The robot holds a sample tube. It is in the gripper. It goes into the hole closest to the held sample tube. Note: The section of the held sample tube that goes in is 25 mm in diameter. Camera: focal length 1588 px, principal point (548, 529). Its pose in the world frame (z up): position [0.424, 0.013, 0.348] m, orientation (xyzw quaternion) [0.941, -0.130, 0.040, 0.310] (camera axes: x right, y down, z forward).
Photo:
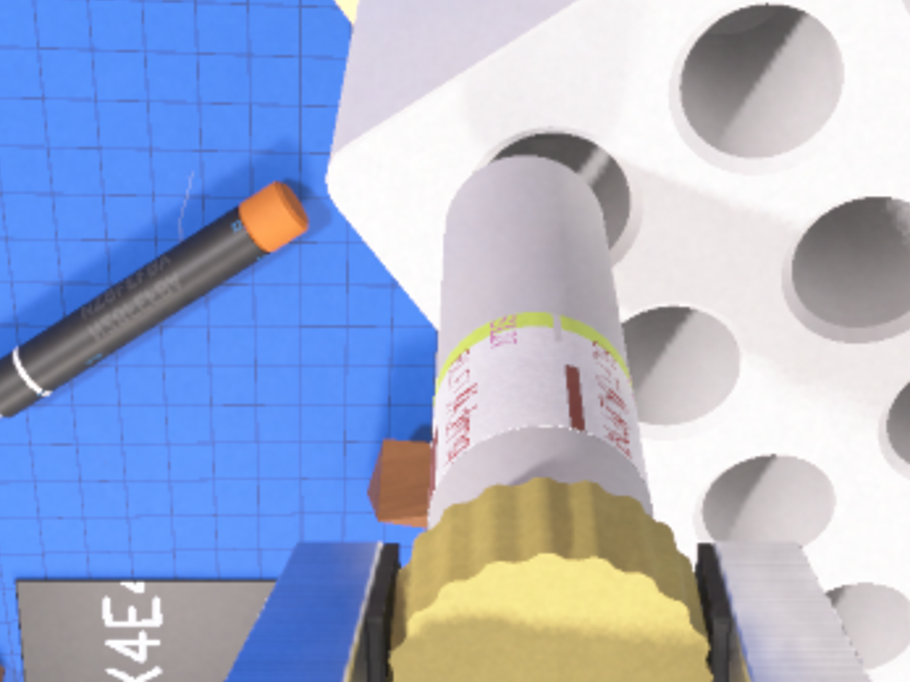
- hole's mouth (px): (553, 210)
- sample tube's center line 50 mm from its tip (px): (532, 378)
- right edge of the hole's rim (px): (631, 207)
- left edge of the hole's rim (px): (474, 213)
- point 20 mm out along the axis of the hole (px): (556, 274)
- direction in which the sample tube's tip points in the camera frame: [-0.03, -0.54, 0.84]
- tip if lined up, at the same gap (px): (554, 253)
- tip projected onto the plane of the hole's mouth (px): (523, 189)

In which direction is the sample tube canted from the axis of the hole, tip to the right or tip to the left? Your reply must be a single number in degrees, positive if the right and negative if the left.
-1.0

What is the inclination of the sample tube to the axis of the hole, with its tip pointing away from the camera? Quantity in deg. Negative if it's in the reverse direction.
7.7

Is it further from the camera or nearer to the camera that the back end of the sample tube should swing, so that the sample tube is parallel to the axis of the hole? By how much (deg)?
further, 7.7°

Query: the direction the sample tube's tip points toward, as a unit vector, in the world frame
[0.11, -0.07, -0.99]

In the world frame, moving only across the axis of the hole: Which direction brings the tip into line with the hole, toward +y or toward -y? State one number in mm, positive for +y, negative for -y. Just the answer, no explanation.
-5

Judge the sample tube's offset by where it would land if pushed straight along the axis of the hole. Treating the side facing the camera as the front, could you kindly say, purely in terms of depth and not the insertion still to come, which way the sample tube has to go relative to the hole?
Toward the back

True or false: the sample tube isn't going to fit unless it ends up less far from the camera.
False

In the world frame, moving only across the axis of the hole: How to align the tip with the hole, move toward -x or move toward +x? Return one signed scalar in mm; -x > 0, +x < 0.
-4

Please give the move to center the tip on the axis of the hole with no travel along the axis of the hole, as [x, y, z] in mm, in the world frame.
[3.8, -4.9, 0.3]
